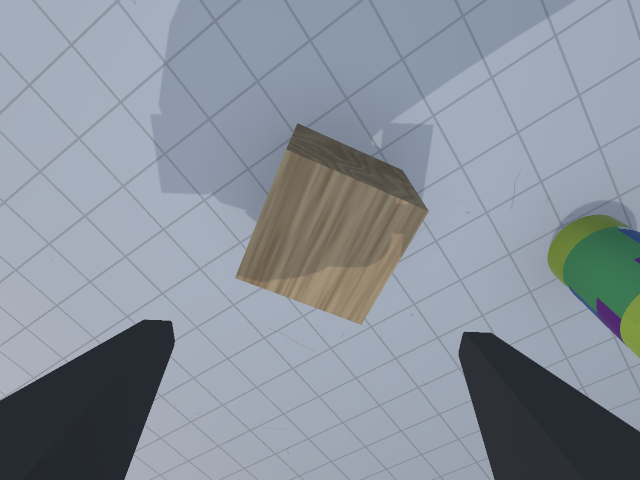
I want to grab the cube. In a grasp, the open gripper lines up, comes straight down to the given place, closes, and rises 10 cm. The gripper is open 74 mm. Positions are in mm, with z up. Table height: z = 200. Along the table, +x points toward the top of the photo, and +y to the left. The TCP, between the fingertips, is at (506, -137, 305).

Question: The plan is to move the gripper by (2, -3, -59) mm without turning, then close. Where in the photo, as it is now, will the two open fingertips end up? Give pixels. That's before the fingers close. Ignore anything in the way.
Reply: (232, 232) and (422, 239)

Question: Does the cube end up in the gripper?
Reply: Yes.

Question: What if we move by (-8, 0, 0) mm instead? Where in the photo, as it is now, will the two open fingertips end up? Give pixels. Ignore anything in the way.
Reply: (178, 354) and (456, 365)

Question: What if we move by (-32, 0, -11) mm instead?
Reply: (202, 388) and (434, 397)

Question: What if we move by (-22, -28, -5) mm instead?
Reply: (285, 381) and (540, 391)

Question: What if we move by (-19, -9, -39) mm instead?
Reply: (244, 305) and (445, 313)
